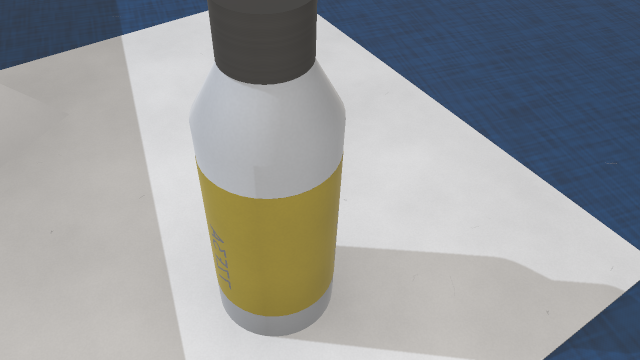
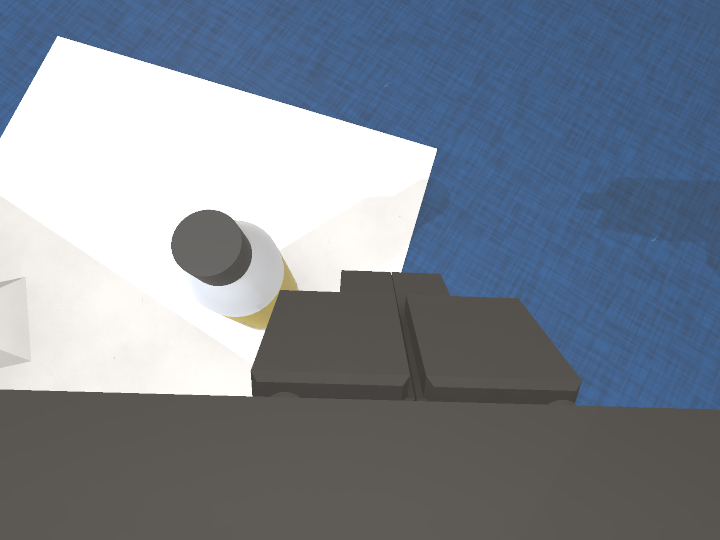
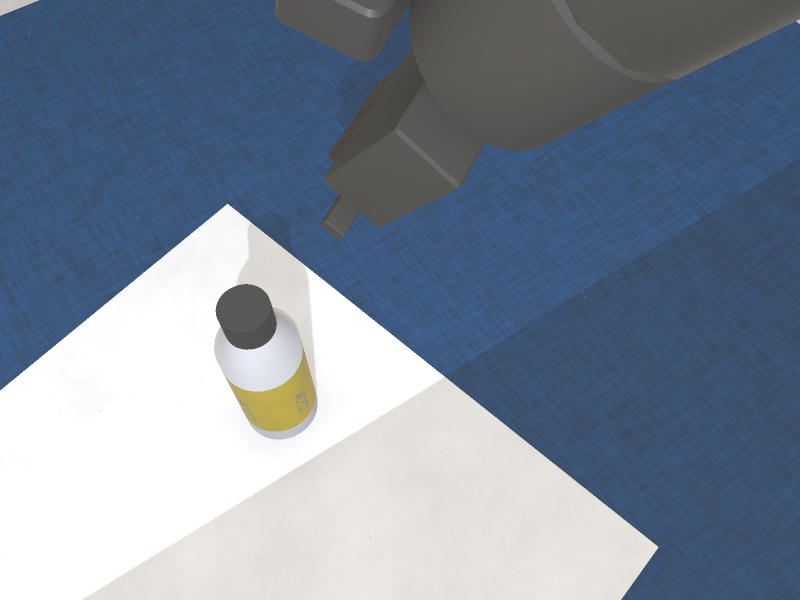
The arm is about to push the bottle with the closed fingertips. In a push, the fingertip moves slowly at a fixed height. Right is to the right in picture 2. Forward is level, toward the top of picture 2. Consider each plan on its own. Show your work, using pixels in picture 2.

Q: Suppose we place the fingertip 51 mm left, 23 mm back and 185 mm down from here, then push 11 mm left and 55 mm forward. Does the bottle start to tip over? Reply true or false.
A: Center of mass: (247, 280)
Path: (280, 381) to (267, 297)
The push is 14 mm up, and the edge of the base is 24 mm past the center of mass.
Tipping takes table friction over about 1.7, and most tables have less.
Answer: false

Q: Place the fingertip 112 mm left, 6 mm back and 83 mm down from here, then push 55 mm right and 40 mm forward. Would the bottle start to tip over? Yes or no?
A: Center of mass: (247, 280)
Path: (99, 346) to (239, 253)
The push is 115 mm up, and the edge of the base is 24 mm past the center of mass.
Tipping takes table friction over about 0.2, and most tables have more.
Answer: Yes

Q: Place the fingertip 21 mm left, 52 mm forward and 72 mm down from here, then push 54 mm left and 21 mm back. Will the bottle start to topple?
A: Center of mass: (247, 280)
Path: (321, 208) to (190, 253)
The push is 126 mm up, and the edge of the base is 24 mm past the center of mass.
Tipping takes table friction over about 0.2, and most tables have more.
Answer: Yes
